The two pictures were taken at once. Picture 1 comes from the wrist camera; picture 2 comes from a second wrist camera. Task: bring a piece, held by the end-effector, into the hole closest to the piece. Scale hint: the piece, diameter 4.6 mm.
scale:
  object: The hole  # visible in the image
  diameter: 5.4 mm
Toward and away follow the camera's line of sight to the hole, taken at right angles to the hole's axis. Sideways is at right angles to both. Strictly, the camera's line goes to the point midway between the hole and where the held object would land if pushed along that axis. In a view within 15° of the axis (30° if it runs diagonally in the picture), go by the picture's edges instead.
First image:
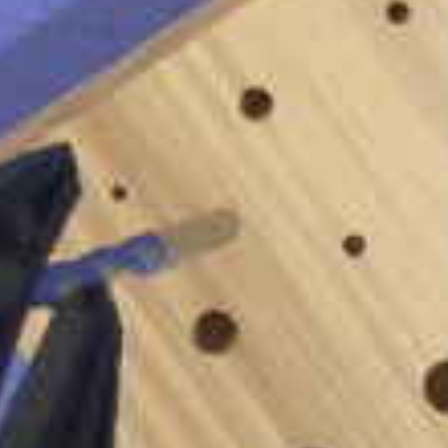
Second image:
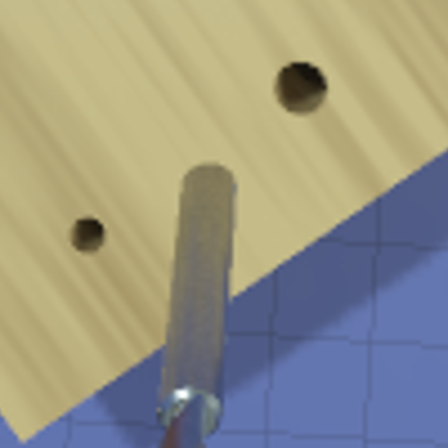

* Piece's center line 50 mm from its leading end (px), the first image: (83, 278)
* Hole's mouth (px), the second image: (299, 88)
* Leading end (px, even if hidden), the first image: (224, 226)
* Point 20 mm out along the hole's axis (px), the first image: (234, 156)
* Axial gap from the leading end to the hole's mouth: 42 mm
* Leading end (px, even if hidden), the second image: (209, 183)

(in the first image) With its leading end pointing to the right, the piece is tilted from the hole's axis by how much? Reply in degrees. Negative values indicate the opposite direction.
+13

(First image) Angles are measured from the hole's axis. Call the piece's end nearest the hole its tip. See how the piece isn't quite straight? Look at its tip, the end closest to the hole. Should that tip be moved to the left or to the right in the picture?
Left
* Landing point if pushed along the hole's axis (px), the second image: (274, 89)
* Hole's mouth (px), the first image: (256, 104)
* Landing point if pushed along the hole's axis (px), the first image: (273, 104)

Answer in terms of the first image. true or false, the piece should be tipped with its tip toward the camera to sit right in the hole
true

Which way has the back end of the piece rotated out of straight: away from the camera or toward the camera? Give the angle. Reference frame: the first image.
Toward the camera, 16°

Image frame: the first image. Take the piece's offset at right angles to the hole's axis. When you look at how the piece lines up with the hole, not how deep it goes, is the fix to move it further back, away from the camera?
Yes

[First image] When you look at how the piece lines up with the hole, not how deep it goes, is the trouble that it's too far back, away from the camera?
No

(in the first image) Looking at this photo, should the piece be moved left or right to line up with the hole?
It should be moved left.

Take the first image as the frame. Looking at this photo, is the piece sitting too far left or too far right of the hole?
It's sitting too far right.
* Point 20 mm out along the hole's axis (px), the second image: (274, 128)

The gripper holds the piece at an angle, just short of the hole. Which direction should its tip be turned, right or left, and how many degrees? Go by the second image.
Right, 6 degrees

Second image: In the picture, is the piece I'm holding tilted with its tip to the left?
Yes
